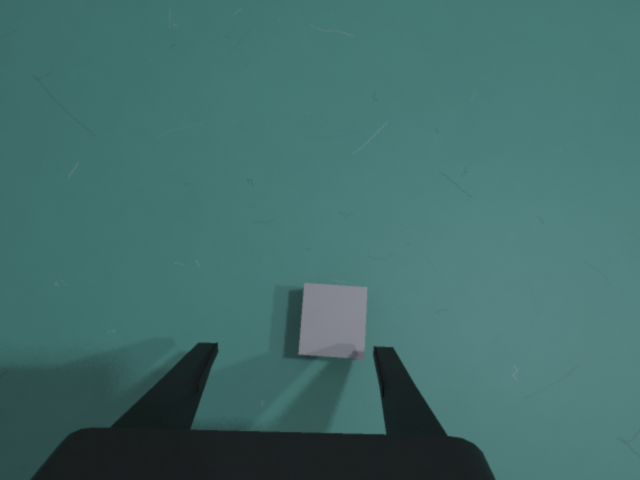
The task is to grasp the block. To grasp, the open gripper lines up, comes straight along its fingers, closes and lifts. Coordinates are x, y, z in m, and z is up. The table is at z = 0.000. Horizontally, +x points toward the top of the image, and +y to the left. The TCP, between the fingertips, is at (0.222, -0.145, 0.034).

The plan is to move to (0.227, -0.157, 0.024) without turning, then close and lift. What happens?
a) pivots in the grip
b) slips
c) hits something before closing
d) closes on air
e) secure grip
d

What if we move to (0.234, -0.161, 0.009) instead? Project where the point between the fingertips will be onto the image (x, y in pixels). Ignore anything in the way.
(334, 321)

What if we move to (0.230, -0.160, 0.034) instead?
(332, 328)

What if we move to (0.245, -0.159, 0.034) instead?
(331, 293)

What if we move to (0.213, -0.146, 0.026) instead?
(299, 371)

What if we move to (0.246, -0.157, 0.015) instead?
(324, 295)

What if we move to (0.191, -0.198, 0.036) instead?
(432, 432)
